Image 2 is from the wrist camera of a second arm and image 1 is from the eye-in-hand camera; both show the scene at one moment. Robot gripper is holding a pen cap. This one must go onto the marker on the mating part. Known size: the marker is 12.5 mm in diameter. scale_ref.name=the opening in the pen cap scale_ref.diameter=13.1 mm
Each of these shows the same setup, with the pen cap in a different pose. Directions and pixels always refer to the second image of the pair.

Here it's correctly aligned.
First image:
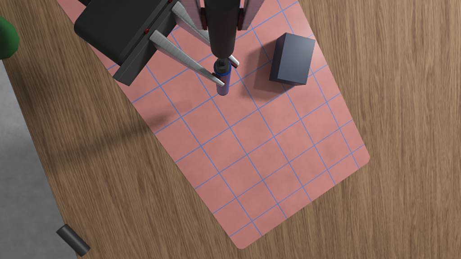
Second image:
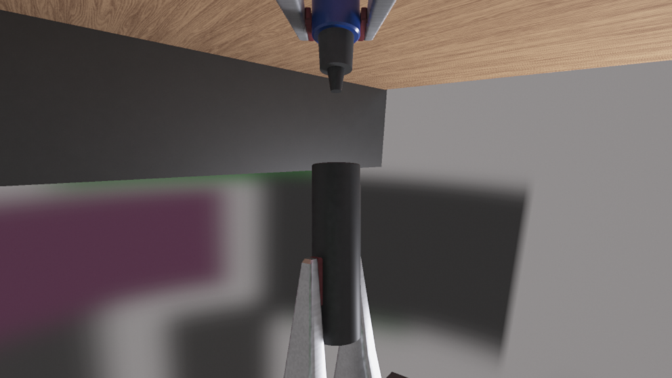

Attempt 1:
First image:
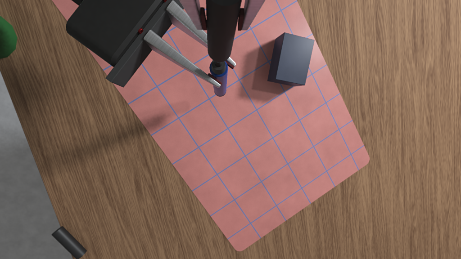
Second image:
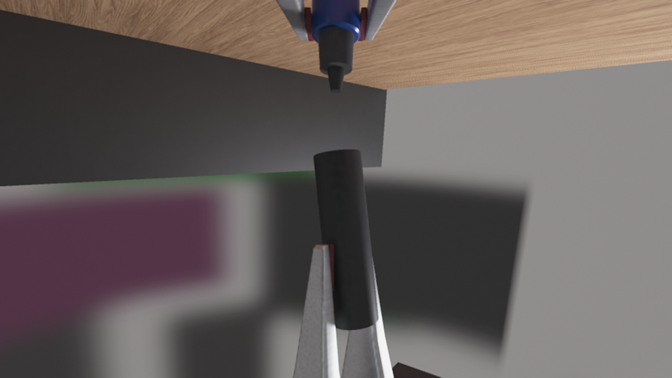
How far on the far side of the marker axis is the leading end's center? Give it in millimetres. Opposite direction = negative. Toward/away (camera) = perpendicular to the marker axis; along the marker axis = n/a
1.5
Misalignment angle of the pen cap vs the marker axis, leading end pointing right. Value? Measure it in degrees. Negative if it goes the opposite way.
-6
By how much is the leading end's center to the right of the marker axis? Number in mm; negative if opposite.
0.3
